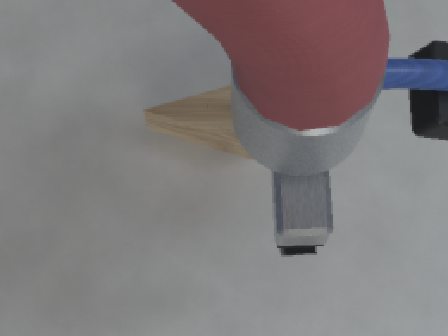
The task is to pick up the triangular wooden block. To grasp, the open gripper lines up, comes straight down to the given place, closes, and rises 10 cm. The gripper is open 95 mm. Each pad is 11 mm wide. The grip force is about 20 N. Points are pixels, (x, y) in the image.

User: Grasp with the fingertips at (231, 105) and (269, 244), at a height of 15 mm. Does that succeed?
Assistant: No
